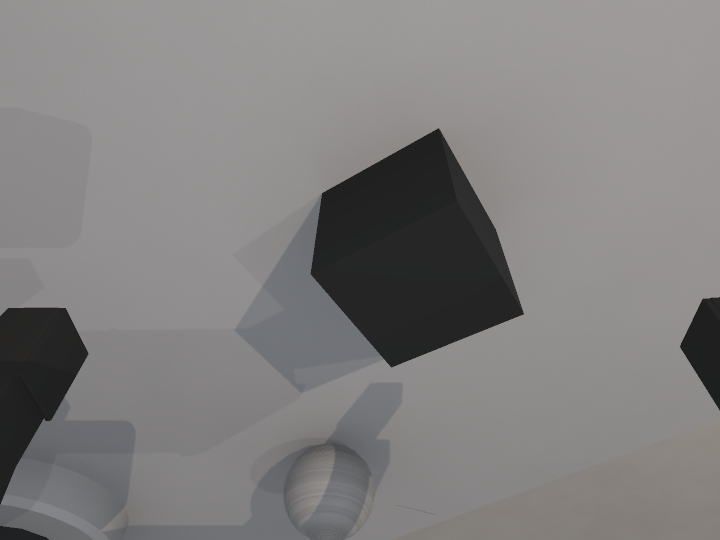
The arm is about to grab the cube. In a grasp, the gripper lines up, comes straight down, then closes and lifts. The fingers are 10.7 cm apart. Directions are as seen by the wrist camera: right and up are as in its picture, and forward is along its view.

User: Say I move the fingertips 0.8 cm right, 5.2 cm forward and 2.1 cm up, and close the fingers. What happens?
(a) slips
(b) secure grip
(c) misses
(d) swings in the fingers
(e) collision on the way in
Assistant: b

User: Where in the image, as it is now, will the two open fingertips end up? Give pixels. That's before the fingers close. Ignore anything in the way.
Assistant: (208, 232) and (602, 224)

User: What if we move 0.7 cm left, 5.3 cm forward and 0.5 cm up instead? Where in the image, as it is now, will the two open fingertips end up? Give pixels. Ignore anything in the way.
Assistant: (156, 292) and (544, 285)

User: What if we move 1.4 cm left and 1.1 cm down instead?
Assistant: (1, 391) and (610, 385)

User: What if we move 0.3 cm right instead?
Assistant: (93, 331) and (705, 322)

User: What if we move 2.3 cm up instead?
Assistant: (78, 204) and (690, 191)
